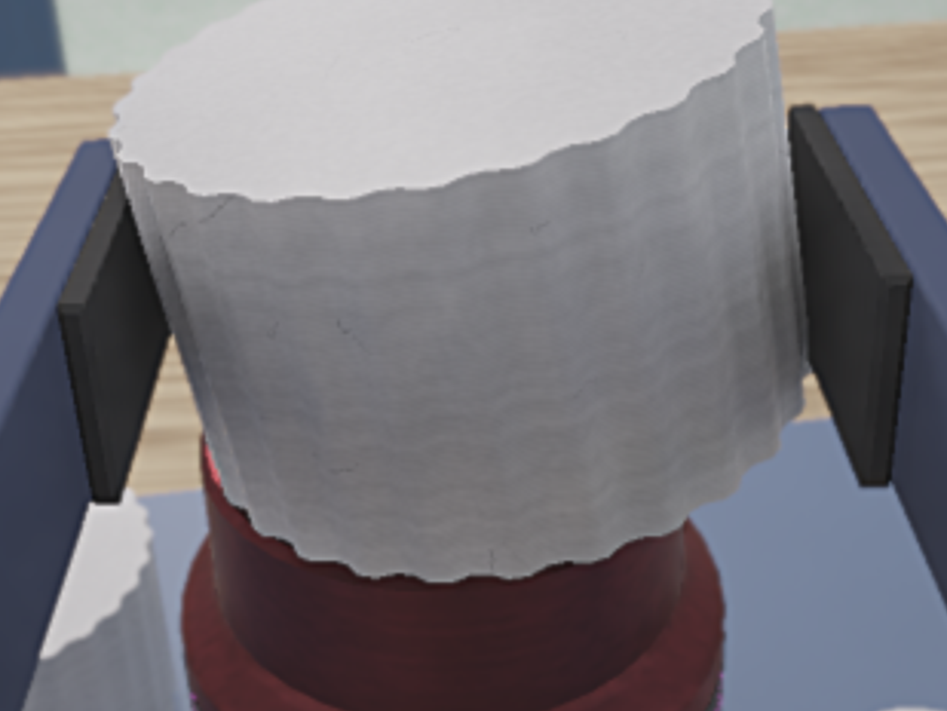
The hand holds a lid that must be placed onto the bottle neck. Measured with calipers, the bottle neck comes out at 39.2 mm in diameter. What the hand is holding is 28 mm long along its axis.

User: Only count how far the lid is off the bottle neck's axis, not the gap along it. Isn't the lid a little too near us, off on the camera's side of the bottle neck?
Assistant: Yes
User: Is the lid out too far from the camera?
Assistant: No
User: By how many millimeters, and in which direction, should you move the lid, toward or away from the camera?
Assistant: 3 mm away from the camera
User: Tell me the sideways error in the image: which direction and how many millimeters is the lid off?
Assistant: Right, 5 mm
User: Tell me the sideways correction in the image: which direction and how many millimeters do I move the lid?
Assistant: Left, 5 mm
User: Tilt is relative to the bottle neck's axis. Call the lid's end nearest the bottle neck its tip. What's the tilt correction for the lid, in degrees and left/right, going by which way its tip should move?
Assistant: 9° left
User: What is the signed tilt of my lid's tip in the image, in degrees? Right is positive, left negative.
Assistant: 9°
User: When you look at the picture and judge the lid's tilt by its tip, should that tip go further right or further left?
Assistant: The tip should go further left.
